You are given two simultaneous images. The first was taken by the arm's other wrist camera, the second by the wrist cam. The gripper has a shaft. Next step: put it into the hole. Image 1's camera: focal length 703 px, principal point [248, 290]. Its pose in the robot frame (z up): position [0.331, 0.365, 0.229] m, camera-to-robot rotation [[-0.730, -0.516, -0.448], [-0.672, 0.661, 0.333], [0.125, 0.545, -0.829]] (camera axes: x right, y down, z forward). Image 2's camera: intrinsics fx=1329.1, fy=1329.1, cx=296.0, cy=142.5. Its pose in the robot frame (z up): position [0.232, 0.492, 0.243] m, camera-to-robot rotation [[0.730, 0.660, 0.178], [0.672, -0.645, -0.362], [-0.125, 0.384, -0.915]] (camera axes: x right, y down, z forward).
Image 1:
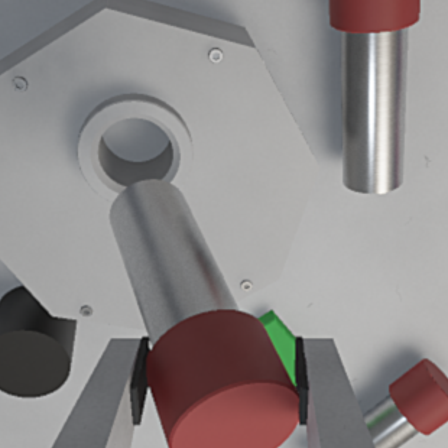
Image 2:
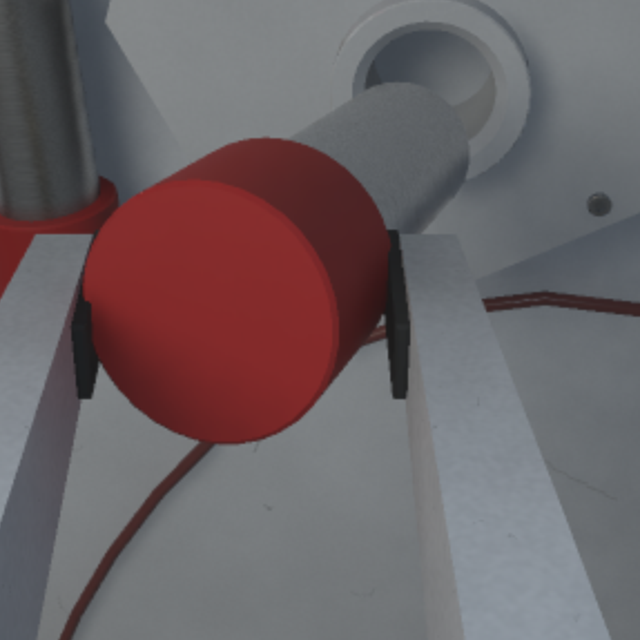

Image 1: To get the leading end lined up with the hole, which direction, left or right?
Left
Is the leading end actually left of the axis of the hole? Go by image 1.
No
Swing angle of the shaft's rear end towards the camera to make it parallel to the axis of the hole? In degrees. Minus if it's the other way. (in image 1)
8
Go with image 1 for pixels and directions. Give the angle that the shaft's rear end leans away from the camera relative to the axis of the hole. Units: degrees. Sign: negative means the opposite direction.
8
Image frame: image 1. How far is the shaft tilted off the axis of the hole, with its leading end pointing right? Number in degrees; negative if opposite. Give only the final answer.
-13
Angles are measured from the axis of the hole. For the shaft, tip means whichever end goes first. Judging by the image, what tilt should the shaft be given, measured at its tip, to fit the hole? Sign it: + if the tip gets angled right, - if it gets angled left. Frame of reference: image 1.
13°
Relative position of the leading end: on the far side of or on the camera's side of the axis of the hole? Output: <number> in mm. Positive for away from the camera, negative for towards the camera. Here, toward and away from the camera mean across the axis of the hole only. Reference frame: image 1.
2.7
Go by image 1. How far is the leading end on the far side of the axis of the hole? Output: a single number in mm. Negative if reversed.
2.7
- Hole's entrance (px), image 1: [135, 156]
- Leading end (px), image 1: [148, 213]
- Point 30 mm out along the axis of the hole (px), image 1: [134, 201]
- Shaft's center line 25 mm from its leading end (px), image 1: [173, 273]
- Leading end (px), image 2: [400, 151]
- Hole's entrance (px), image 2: [429, 96]
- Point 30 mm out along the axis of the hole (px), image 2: [422, 167]
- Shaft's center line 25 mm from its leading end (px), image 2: [350, 193]
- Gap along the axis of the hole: 31.2 mm
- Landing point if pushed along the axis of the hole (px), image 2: [410, 78]
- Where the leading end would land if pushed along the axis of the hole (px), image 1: [147, 165]
